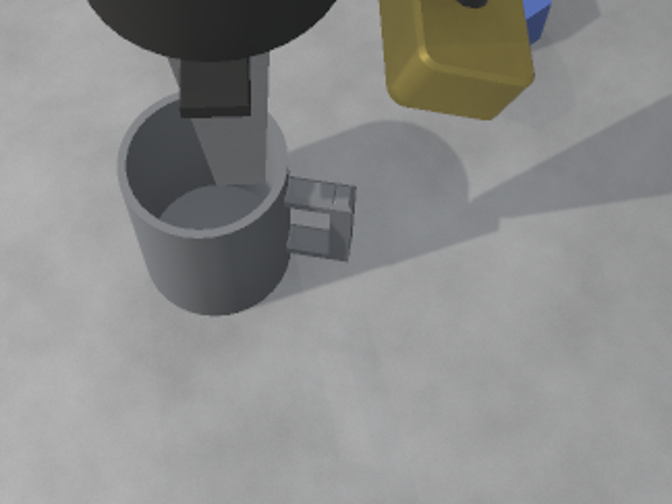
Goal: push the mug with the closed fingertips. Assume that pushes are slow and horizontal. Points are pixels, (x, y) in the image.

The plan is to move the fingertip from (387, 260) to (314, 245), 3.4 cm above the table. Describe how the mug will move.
It slides along with almost no turn.
